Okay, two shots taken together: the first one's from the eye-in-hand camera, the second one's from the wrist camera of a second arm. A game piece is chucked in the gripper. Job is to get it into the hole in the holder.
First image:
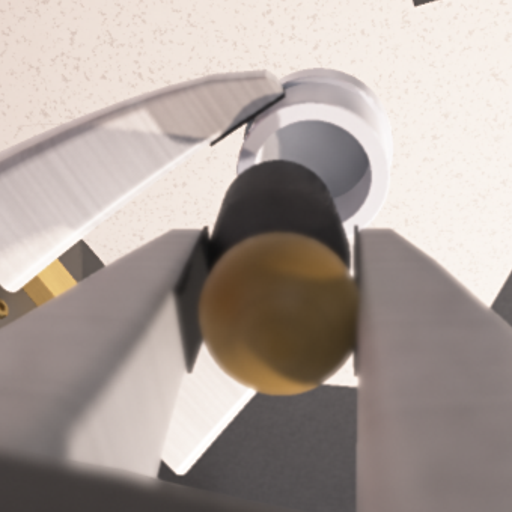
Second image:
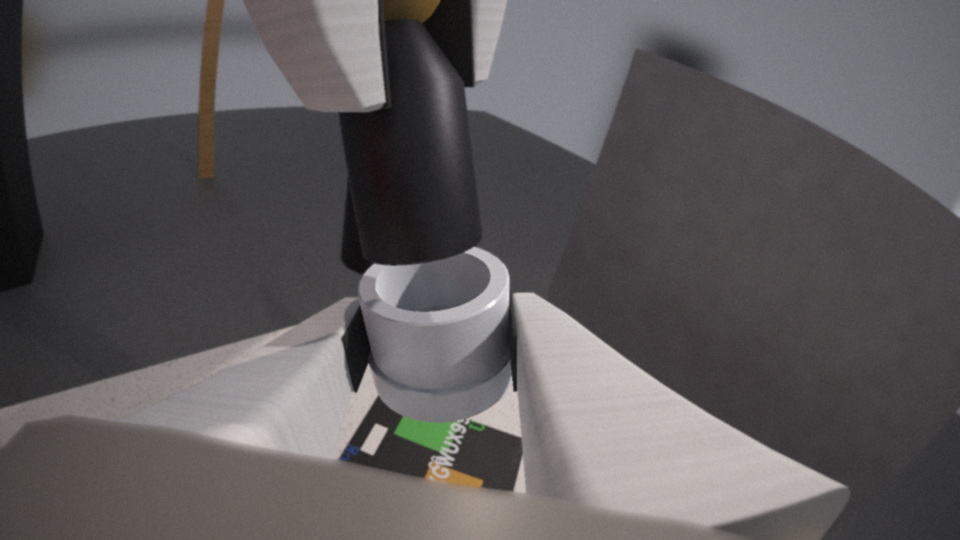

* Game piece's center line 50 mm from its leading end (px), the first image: (280, 313)
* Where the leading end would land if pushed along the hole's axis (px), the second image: (428, 296)
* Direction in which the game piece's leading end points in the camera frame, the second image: [0.11, 0.93, 0.34]
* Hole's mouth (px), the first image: (312, 176)
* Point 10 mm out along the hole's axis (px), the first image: (309, 194)
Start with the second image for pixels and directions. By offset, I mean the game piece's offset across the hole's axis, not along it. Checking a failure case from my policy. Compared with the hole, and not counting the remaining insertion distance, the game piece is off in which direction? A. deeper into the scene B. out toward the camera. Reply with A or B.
B
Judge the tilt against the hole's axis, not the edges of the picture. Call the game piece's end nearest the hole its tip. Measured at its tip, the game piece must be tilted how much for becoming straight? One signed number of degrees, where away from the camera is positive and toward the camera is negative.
+12°
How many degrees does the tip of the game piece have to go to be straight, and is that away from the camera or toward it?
12°, away from the camera
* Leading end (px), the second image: (422, 245)
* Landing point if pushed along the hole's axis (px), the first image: (283, 193)
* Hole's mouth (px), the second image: (432, 277)
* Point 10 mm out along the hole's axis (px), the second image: (428, 235)
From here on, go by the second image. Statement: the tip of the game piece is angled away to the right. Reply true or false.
true
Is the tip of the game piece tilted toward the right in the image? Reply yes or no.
yes
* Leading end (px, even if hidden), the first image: (277, 215)
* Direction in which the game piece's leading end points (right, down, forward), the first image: [-0.10, -0.23, 0.97]
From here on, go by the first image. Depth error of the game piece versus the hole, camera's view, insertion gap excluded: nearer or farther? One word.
farther
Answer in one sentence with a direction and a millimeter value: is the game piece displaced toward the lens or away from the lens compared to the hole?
It is displaced 5 mm away from the lens.
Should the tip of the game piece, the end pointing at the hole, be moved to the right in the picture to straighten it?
Yes
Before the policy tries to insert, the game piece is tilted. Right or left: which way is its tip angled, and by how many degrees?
Left, 5 degrees
